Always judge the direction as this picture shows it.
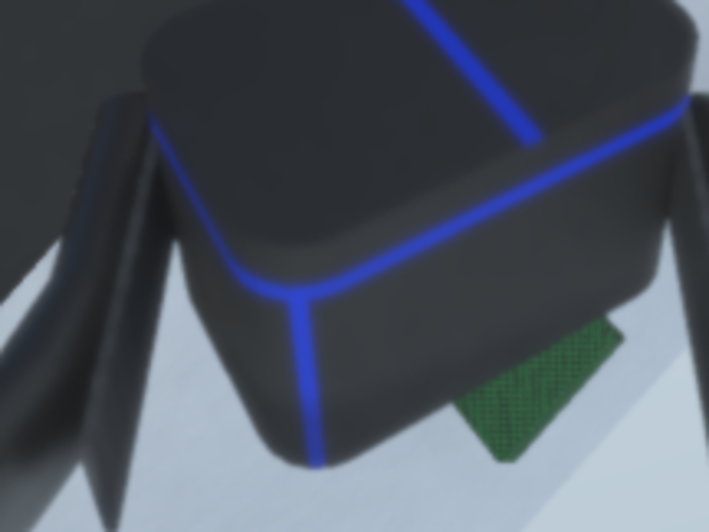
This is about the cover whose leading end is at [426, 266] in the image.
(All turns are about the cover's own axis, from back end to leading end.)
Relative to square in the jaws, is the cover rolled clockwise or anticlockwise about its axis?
anticlockwise
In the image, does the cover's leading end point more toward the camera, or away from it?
away
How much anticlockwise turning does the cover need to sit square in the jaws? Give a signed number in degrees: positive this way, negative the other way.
-31
